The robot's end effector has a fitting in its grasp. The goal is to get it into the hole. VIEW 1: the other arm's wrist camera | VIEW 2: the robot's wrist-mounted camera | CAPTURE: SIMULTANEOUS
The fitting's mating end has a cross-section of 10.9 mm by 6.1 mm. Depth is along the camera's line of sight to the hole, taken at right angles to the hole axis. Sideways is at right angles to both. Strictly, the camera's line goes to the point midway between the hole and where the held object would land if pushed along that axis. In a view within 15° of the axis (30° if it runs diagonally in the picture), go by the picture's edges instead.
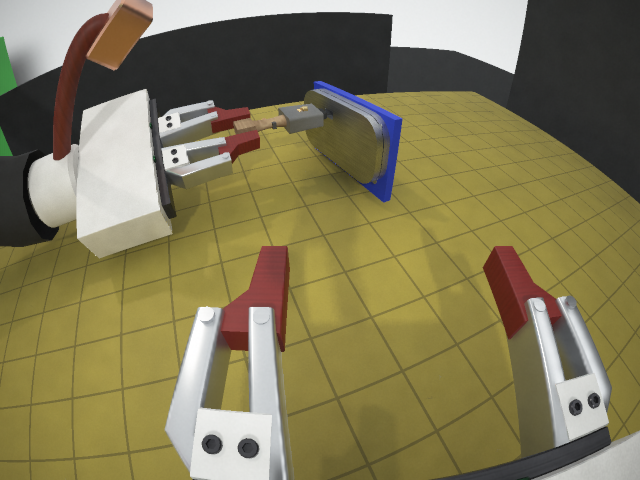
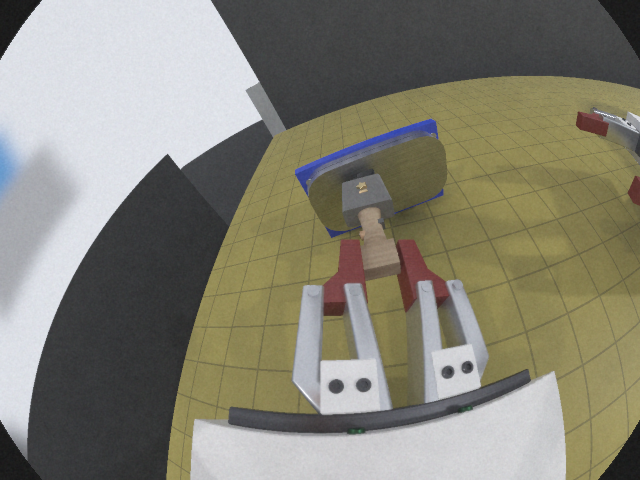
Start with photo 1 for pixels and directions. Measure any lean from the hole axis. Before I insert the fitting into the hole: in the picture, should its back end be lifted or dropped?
Dropped
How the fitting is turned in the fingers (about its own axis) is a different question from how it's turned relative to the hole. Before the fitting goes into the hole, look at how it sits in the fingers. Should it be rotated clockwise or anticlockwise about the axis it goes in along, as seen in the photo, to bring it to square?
It should be rotated clockwise.
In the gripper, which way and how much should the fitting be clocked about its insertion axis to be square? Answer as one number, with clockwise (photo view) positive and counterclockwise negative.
20°
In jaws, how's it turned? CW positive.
-20°
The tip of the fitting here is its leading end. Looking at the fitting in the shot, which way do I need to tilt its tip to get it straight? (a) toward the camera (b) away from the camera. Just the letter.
b
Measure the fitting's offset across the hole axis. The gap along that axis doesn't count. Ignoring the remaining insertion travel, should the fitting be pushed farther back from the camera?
No.
